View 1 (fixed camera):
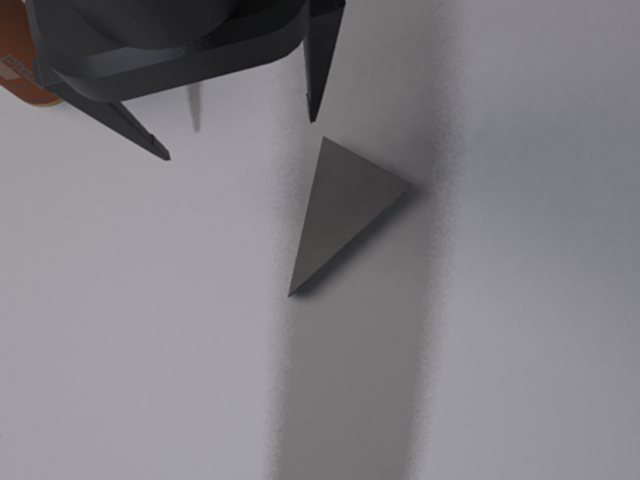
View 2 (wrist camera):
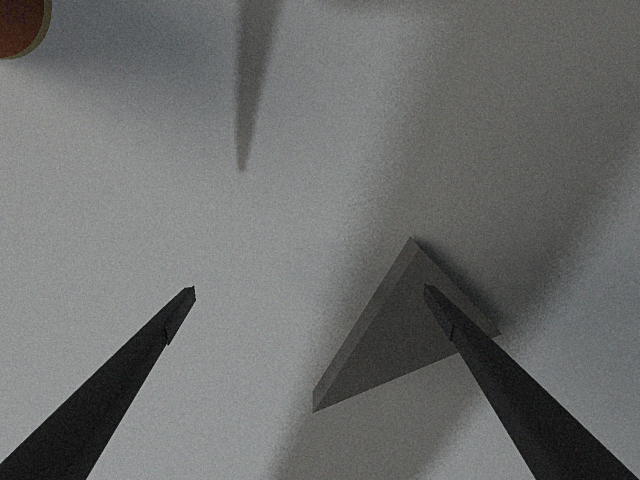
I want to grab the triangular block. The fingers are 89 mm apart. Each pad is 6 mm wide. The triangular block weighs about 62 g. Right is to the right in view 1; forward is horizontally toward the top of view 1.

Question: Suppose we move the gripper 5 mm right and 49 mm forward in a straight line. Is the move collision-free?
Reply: Yes
